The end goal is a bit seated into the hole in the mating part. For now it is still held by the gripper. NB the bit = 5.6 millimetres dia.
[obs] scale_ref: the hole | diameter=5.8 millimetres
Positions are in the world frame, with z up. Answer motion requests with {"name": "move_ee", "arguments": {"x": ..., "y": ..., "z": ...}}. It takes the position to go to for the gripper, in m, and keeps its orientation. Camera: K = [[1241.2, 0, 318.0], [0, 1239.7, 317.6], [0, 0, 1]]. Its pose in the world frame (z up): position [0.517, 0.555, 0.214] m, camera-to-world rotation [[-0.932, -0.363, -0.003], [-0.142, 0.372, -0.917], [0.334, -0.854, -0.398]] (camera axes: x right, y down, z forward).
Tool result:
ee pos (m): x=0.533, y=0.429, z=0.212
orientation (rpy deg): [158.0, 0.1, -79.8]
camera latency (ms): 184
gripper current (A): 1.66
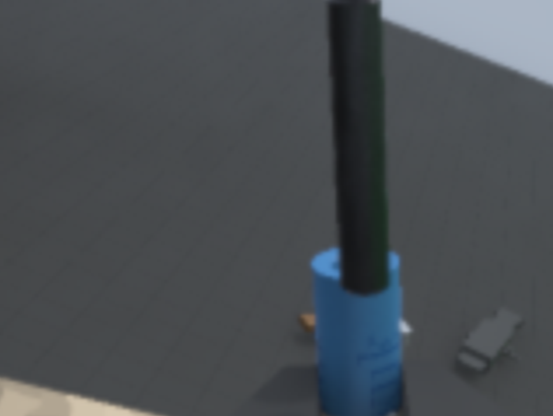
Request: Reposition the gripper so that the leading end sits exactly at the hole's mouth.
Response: {"name": "move_ee", "arguments": {"x": 0.535, "y": 0.419, "z": 0.211}}
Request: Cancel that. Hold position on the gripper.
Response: {"name": "move_ee", "arguments": {"x": 0.533, "y": 0.429, "z": 0.212}}
